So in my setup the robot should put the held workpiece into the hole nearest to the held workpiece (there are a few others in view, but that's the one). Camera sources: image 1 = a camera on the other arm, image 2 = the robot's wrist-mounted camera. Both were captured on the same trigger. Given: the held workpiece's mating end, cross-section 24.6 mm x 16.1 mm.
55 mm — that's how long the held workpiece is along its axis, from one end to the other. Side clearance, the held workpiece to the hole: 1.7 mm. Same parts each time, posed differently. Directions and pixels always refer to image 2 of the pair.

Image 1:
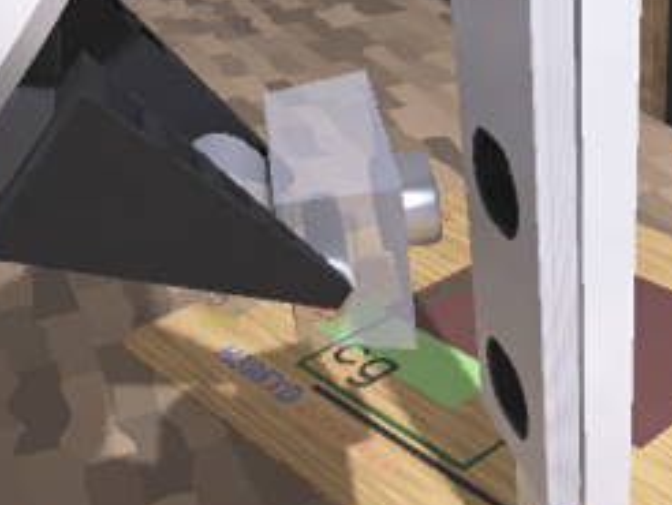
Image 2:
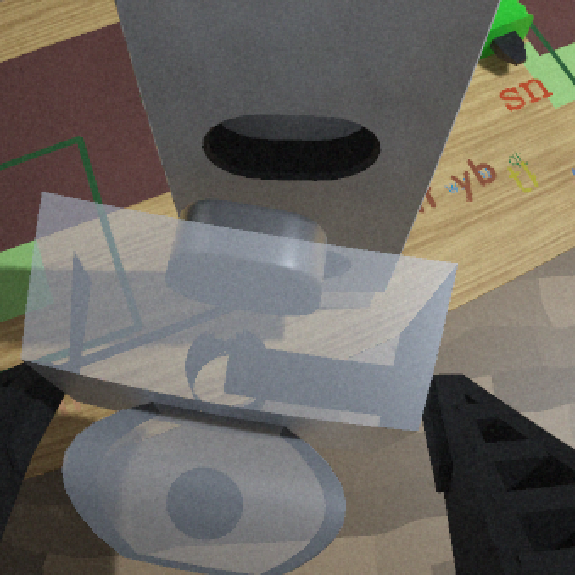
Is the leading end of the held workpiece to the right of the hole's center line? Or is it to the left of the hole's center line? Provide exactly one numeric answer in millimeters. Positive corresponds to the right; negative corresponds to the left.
-5.7
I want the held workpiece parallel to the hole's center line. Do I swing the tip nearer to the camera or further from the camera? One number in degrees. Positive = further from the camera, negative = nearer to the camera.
-1
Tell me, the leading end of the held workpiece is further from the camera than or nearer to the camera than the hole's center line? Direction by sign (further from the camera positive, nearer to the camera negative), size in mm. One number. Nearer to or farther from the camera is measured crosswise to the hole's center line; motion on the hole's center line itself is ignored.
3.5
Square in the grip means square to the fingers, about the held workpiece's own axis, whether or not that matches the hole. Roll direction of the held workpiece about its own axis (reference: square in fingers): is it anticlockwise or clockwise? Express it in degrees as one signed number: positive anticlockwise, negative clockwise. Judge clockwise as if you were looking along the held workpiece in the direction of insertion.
-7
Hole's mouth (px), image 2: (291, 150)
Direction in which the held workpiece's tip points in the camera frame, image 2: [0.12, -0.82, 0.56]
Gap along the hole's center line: 12.4 mm

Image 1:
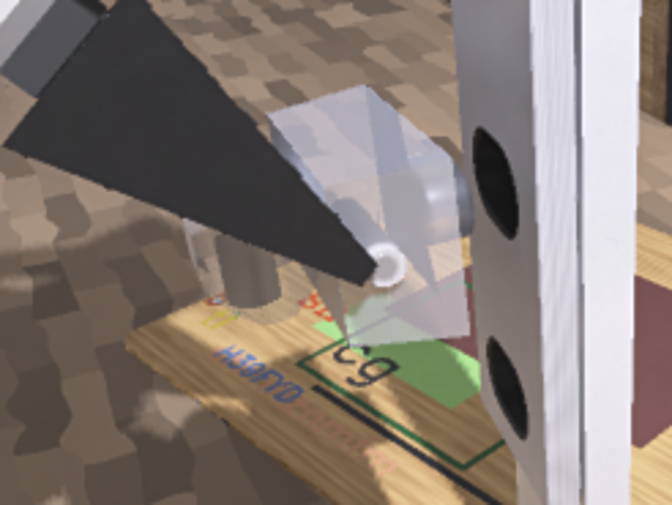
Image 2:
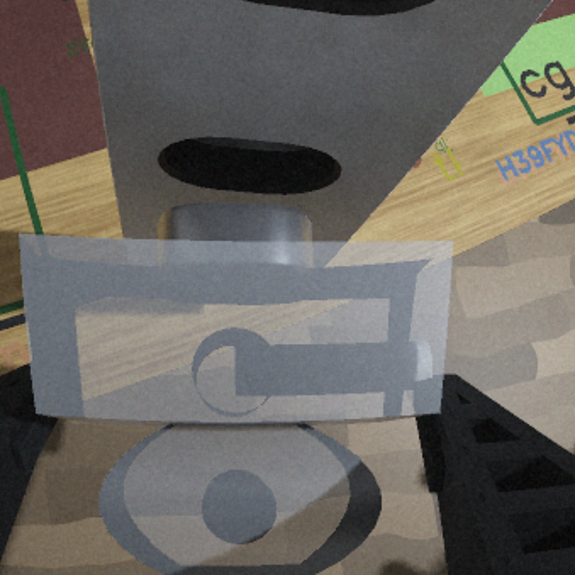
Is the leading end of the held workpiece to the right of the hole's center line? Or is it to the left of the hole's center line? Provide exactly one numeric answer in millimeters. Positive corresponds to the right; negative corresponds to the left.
-2.0
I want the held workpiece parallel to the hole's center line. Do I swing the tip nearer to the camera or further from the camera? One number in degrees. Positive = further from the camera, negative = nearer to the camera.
0
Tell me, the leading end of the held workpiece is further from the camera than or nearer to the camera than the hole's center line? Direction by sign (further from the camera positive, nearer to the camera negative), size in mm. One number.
1.4
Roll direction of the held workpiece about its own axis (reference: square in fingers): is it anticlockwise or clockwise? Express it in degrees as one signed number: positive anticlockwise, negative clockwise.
-9
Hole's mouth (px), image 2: (249, 168)
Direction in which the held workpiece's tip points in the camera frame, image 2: [-0.05, -0.89, 0.46]
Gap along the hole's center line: 8.4 mm

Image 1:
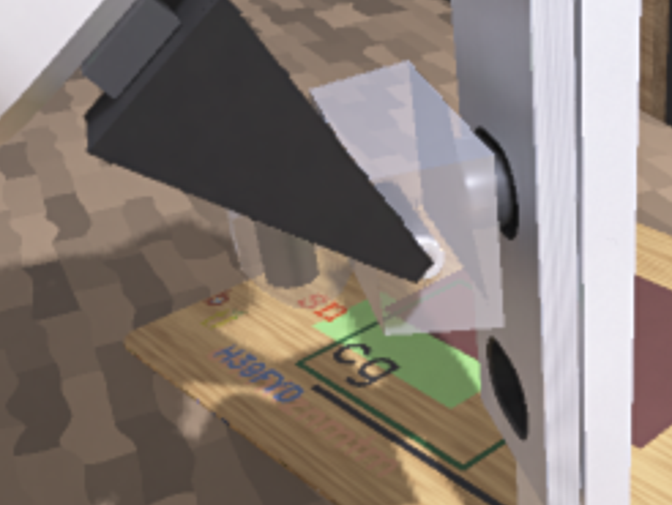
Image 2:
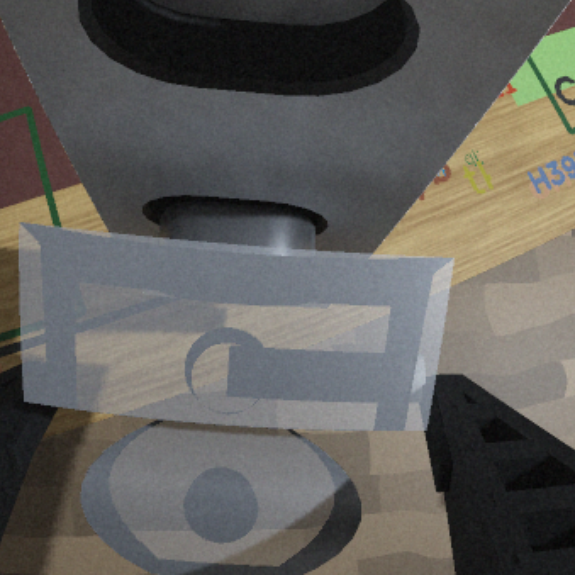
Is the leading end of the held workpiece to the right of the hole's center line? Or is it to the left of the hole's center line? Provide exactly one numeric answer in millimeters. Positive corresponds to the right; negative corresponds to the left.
0.6
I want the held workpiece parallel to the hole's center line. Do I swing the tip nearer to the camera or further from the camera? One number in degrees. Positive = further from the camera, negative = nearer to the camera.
0
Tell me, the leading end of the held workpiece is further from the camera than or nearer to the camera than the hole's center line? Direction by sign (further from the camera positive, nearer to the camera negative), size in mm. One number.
-1.3
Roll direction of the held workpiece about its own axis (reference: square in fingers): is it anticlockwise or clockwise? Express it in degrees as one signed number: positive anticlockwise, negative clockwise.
-8
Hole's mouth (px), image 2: (234, 220)
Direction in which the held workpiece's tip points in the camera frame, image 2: [0.03, -0.90, 0.44]
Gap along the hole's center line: 0.2 mm

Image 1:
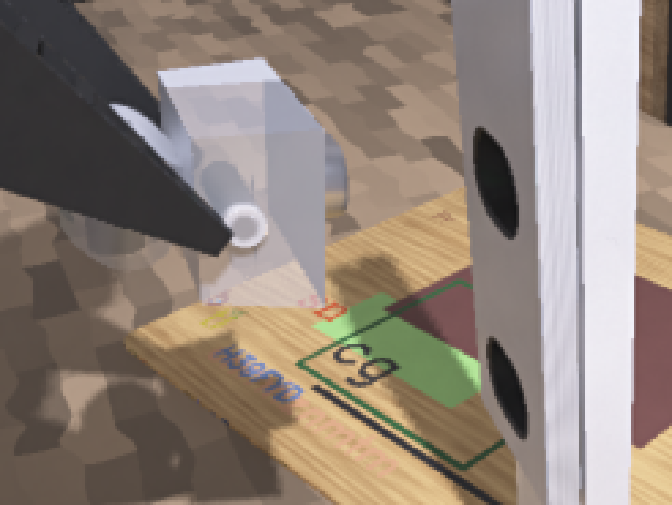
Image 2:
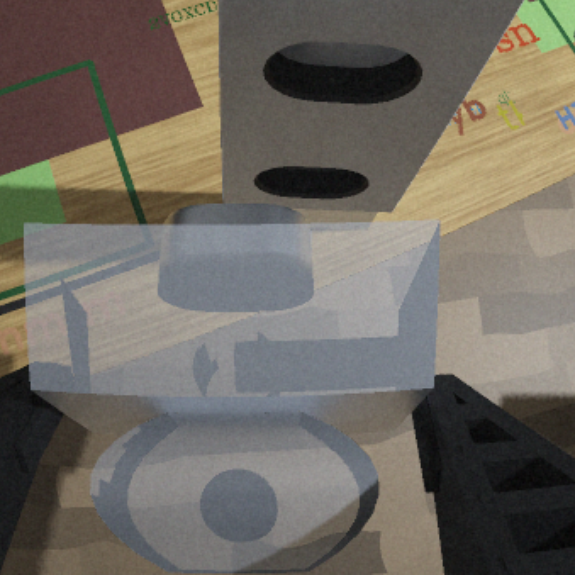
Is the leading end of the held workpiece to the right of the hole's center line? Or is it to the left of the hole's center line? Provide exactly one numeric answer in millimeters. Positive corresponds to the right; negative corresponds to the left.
-18.2
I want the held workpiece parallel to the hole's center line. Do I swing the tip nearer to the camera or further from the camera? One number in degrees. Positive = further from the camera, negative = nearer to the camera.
-8
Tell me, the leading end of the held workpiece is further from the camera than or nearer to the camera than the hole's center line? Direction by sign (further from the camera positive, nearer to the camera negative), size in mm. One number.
-1.9
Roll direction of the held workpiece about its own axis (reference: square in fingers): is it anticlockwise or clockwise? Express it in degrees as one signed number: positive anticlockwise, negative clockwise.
-4
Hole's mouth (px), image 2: (343, 75)
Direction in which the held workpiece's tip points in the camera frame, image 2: [-0.06, -0.81, 0.59]
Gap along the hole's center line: 30.6 mm

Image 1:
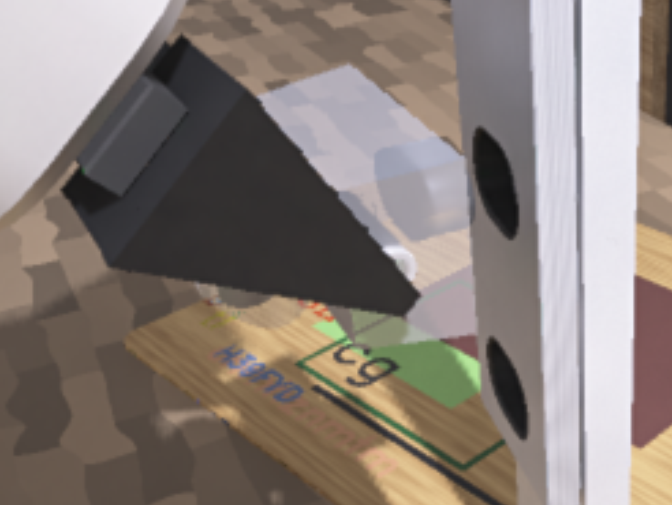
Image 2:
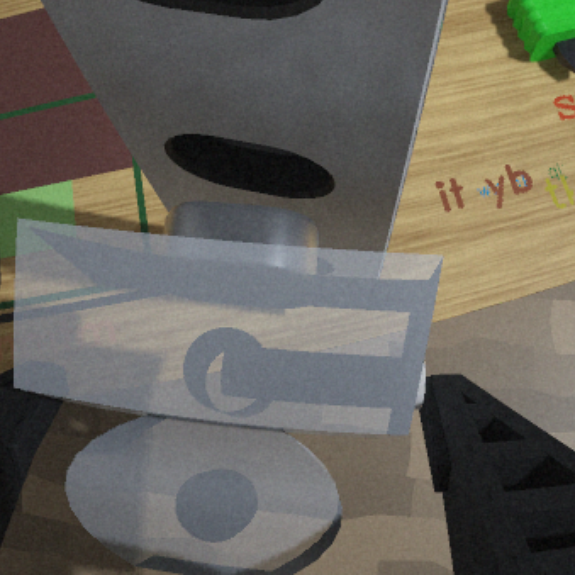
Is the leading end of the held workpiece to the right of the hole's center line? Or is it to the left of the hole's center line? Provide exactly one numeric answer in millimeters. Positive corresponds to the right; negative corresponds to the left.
1.3
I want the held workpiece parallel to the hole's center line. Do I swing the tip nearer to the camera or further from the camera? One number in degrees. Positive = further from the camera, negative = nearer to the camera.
-2
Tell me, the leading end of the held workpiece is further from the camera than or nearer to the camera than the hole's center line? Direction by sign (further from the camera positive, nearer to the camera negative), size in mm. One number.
-3.3
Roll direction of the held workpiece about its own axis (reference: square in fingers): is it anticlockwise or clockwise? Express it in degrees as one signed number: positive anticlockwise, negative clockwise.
0
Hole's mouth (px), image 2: (248, 168)
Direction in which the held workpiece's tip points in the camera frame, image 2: [0.07, -0.88, 0.47]
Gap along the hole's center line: 10.2 mm

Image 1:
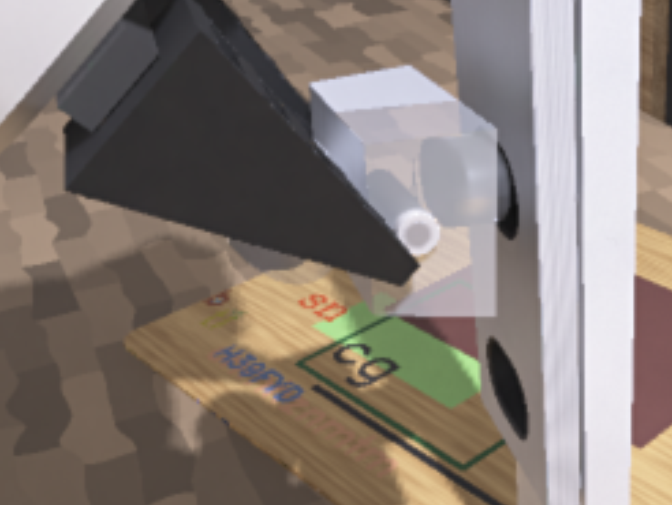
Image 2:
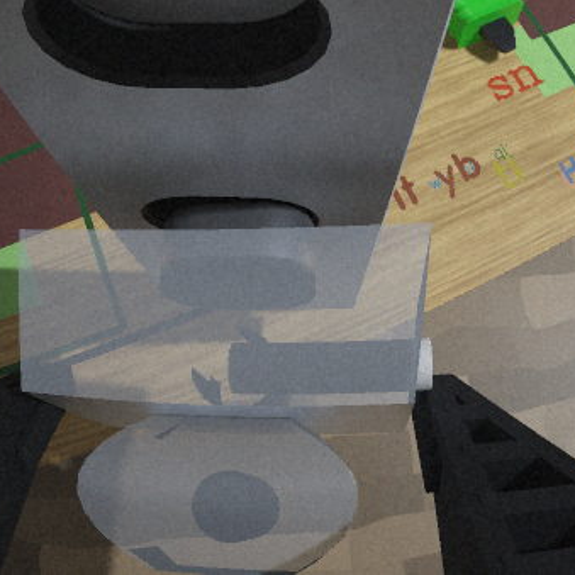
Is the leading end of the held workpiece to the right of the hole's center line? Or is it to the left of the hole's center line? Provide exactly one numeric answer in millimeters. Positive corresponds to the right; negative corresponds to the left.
1.8
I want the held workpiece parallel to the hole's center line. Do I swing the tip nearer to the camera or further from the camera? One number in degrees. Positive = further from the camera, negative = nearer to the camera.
-6
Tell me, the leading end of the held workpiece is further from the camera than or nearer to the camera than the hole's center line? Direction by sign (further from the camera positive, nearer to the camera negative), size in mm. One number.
-2.6
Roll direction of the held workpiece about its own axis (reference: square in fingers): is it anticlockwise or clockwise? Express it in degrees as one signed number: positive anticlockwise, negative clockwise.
4
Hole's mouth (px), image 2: (229, 219)
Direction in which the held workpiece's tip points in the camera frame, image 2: [0.00, -0.84, 0.55]
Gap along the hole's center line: 1.4 mm
